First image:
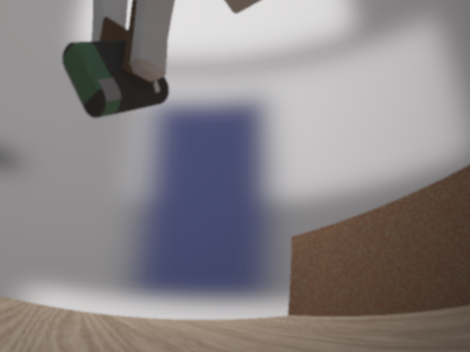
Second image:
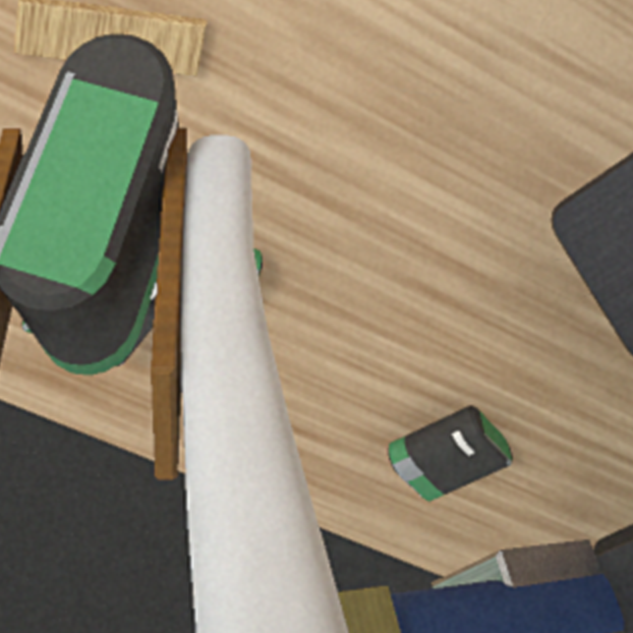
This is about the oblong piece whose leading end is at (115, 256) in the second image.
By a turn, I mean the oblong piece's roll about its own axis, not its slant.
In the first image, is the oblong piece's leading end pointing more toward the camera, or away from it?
Toward
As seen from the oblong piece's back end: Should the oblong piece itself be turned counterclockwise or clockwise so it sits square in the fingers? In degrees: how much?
Counterclockwise, 17°
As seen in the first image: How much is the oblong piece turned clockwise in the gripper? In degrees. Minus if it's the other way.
-17
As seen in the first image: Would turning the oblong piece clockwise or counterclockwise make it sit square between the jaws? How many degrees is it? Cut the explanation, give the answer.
Clockwise, 17°
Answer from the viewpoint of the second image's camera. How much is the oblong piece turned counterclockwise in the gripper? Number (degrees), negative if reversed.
-17
